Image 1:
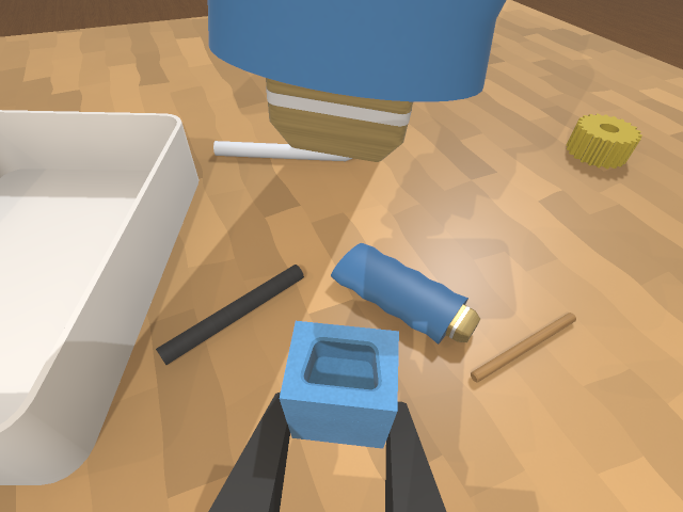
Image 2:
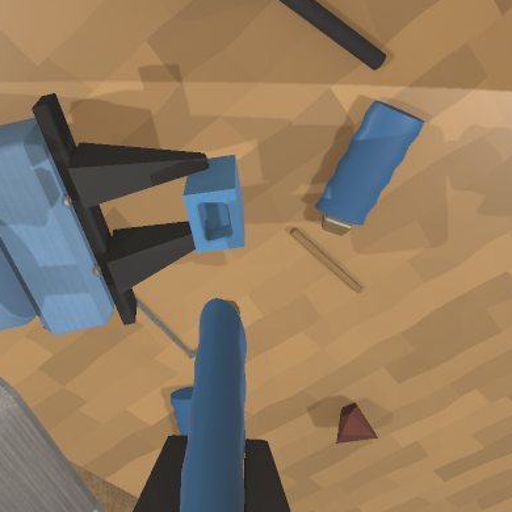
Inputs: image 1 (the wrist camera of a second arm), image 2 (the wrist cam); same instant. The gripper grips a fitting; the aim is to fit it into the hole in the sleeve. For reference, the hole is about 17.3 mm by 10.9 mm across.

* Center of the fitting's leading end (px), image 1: (339, 137)
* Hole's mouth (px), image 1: (342, 362)
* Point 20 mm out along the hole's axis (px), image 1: (344, 319)
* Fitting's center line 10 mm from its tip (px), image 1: (345, 61)
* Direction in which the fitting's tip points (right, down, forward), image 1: [-0.08, 0.59, 0.80]
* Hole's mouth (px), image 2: (214, 222)
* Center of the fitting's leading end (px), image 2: (224, 314)
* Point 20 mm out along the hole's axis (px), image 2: (212, 250)
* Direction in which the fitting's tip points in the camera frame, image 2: [0.04, -0.61, 0.79]
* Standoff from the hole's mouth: 57.2 mm
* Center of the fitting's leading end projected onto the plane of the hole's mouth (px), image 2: (228, 216)
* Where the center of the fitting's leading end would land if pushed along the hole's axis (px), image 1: (337, 340)
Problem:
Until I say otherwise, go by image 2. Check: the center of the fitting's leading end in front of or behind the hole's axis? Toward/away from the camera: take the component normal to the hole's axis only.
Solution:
In front
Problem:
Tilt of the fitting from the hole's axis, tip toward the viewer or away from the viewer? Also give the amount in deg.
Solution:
Toward, 4°
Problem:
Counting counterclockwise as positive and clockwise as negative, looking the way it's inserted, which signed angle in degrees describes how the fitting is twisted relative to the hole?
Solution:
-3°
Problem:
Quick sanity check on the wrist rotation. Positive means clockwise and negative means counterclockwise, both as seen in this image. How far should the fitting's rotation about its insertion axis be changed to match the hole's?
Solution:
-3°
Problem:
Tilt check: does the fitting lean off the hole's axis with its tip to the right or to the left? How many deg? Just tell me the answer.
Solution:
Right, 1°
